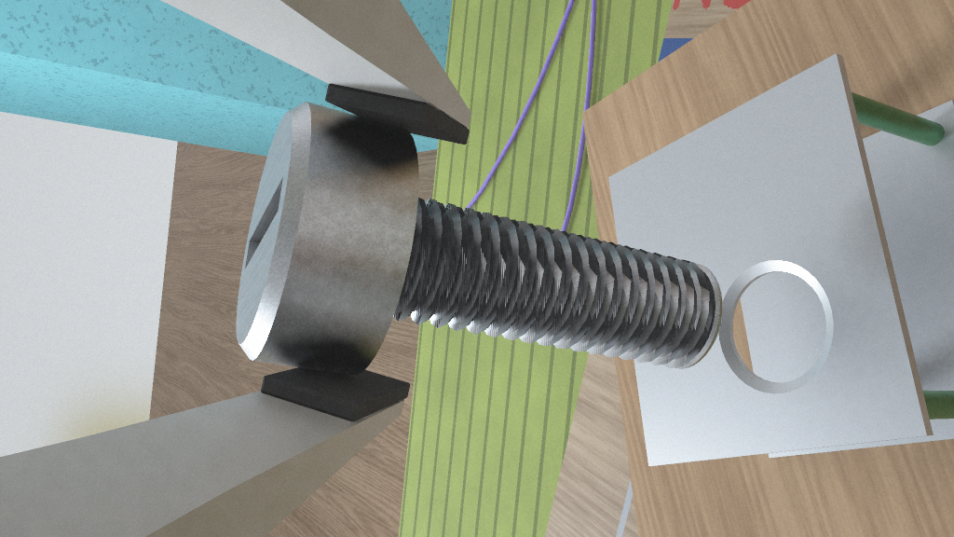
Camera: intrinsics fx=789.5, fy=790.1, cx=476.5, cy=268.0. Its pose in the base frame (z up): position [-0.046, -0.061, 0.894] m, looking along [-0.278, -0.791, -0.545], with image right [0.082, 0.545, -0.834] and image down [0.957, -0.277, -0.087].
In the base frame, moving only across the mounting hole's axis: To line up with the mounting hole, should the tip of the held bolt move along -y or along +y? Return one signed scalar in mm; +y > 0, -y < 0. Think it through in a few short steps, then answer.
Move down in the image ≈ 0.7 mm, along [0.96, -0.28, 0.00]
Move farther from the camera ≈ -3.7 mm, along [-0.28, -0.96, 0.00]
y: 0.7 × -0.28 + -3.7 × -0.96 = 3.4 mm
Answer: 3.4

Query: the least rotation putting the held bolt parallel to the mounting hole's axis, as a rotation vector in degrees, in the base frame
[-8, 9, 0]

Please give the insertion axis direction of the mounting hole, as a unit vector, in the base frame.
[0.00, 0.00, -1.00]

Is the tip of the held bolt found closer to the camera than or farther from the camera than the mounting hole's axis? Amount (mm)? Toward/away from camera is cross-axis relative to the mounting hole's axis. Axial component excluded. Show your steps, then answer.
Tip at (688, 316), mounting hole at (771, 326)
Gap along the axis ≈ 19.0 mm
Pushed straight in, it lands at (755, 321)
Its miss has a component of 16.4 px farther from the camera
Scale that way ≈ 4.45 px/mm
Offset = 16.4 / 4.45 = 3.7 mm
Answer: farther, 3.7 mm

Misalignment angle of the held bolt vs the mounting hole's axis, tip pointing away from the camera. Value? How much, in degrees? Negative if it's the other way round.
-11

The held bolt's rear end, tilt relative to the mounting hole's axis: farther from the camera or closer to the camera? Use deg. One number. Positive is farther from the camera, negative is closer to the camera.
11

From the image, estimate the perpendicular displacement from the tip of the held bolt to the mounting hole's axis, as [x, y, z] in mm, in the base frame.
[1.7, 3.3, 0.0]

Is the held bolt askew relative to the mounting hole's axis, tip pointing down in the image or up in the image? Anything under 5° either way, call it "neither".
down

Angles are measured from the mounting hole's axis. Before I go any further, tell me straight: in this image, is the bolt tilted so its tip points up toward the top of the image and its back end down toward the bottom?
No
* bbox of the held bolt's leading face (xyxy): [657, 267, 722, 366]
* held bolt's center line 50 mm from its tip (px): (431, 262)
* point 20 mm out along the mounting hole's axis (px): (700, 321)
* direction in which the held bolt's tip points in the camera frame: [0.91, 0.19, 0.38]
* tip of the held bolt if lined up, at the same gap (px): (704, 321)
